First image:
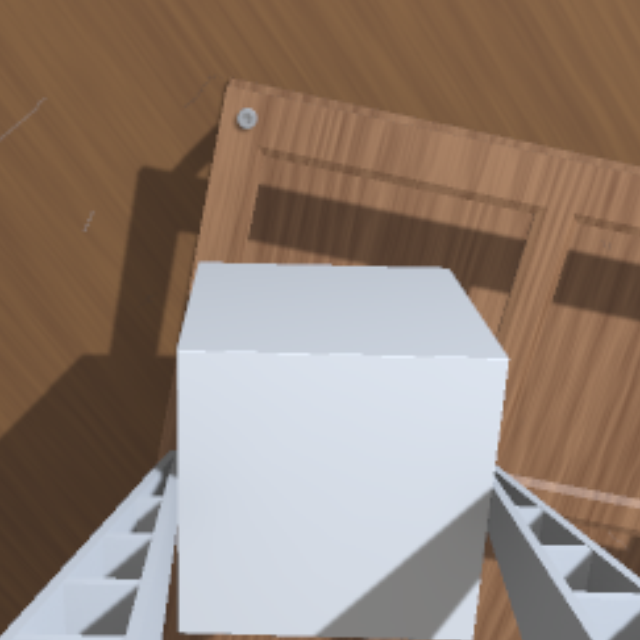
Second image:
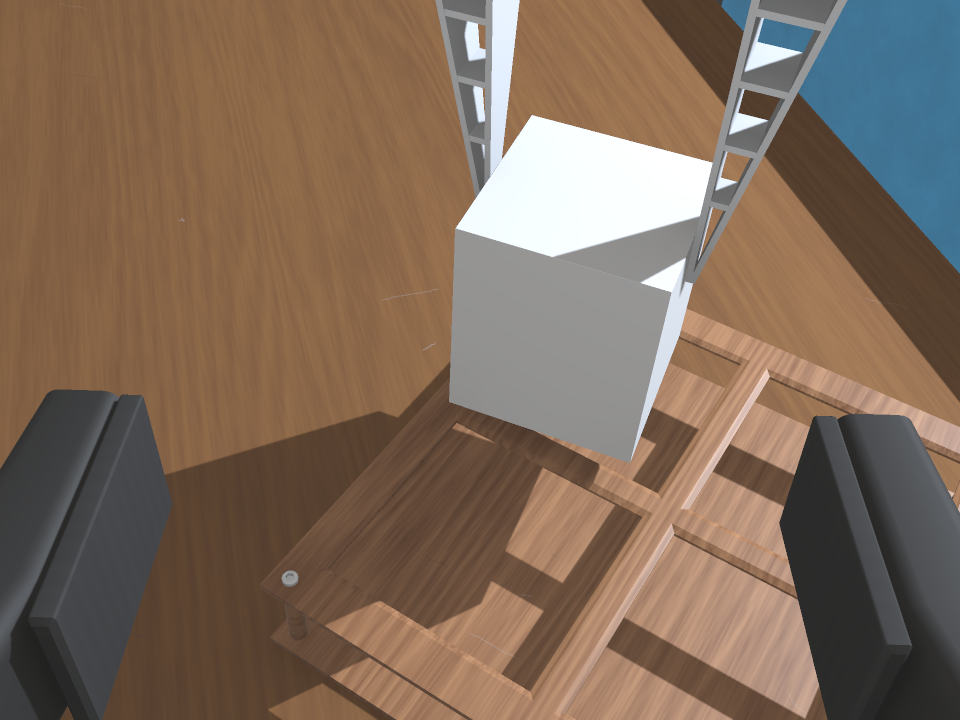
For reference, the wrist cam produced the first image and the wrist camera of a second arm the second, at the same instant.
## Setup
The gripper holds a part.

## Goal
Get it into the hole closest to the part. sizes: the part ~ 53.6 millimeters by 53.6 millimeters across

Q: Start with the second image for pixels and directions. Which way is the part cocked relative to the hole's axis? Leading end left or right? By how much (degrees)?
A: 0.0°

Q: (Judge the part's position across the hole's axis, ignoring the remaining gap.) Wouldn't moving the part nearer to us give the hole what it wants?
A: No

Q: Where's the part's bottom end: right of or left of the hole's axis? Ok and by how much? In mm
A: Left, 13 mm

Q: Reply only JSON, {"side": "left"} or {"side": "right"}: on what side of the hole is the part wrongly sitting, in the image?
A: {"side": "left"}

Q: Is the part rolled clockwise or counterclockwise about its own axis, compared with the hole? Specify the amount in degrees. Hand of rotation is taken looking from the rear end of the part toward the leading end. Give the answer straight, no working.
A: Counterclockwise, 10.3°

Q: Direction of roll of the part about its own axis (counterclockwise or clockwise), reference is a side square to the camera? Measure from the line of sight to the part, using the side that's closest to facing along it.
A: Clockwise

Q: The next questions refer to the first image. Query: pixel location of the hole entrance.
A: (366, 319)

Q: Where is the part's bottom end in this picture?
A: (317, 383)

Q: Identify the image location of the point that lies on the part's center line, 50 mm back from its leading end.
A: (329, 473)

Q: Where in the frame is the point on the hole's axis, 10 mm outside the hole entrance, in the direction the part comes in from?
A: (370, 331)

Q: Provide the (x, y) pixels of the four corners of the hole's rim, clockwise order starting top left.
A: (264, 157), (536, 214), (458, 465), (211, 416)

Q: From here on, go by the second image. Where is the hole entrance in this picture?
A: (611, 379)

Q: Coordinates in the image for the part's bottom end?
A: (568, 367)

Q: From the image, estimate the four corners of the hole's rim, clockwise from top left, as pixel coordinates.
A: (572, 286), (741, 362), (658, 491), (474, 398)

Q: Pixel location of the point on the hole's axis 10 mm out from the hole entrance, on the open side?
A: (615, 357)

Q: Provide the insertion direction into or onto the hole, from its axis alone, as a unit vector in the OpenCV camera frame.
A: [-0.05, 0.69, 0.72]

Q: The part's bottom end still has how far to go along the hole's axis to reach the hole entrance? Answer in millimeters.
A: 12 mm

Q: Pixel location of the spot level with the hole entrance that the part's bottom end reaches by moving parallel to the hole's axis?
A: (564, 394)

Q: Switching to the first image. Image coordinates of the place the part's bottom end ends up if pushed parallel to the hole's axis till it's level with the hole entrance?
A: (315, 367)

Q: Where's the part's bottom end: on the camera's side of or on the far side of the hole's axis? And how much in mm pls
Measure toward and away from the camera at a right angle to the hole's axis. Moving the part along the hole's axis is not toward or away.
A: Far side, 8 mm

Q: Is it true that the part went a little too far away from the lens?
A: Yes
